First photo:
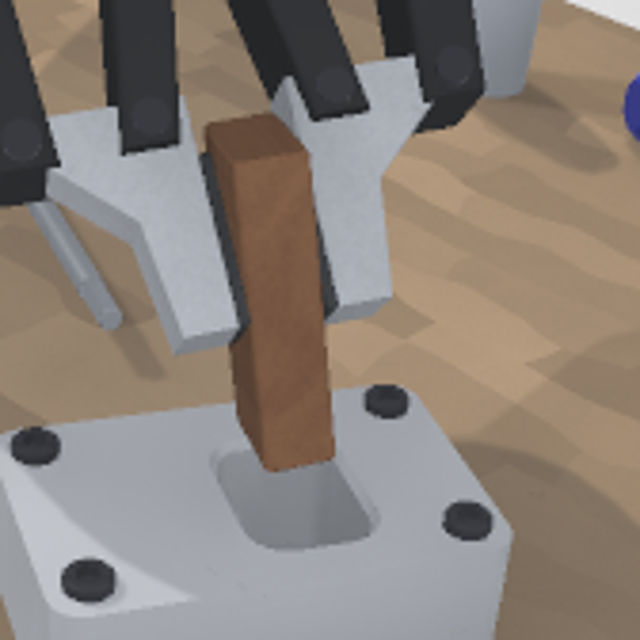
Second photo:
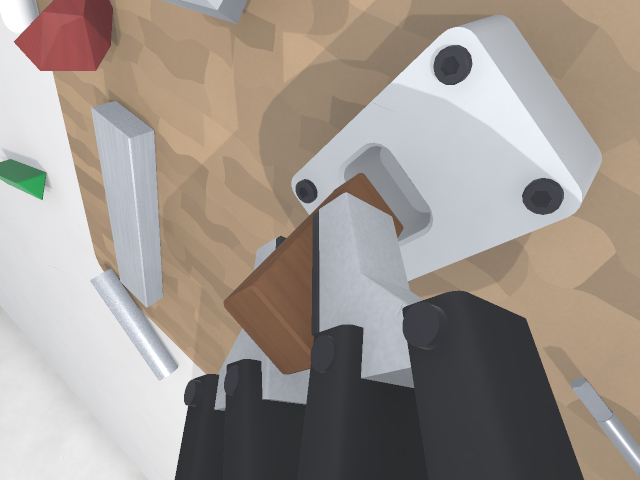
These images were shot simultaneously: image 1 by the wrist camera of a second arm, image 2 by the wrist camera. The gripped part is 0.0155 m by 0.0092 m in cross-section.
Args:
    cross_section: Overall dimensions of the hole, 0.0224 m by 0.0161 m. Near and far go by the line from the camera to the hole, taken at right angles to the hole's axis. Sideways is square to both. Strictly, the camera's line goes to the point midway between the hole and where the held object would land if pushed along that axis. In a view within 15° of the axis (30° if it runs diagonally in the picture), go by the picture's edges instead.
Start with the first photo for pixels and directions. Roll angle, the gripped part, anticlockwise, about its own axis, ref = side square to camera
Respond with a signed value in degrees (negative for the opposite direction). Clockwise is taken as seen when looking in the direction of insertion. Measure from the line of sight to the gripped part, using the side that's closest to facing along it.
13
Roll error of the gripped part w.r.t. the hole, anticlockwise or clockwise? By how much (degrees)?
3 deg clockwise
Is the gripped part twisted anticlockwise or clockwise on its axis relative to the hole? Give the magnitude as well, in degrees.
3 deg clockwise
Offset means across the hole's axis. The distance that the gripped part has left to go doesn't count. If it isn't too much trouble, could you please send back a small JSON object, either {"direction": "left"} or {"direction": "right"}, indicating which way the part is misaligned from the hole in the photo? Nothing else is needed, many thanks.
{"direction": "left"}
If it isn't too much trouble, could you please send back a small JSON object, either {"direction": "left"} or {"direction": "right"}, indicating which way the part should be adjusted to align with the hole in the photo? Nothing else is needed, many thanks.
{"direction": "right"}
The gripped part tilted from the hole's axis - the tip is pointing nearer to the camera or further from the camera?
nearer
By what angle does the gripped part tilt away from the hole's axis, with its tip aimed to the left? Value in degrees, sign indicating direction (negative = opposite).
-10
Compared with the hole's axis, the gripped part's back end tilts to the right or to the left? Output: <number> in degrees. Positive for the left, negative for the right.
10
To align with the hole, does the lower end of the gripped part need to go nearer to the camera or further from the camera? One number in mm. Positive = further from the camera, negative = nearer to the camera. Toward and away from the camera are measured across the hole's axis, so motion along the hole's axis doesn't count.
0.7
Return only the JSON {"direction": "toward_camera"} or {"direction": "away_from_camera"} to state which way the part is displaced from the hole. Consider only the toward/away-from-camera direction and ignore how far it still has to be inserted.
{"direction": "toward_camera"}
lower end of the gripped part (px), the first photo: [285, 439]
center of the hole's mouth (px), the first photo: [293, 488]
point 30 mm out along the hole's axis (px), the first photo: [313, 288]
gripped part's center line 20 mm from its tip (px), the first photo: [271, 296]
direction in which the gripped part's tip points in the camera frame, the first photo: [0.07, 0.86, 0.51]
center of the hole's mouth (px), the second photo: [382, 197]
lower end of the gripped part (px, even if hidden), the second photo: [368, 208]
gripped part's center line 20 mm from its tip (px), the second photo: [329, 258]
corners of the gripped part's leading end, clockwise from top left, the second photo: [335, 190], [362, 172], [403, 227], [374, 241]
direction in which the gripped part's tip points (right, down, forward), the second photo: [0.45, -0.51, 0.73]
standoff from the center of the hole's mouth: 8.1 mm
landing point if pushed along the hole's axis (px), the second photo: [387, 194]
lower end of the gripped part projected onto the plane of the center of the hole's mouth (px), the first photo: [280, 490]
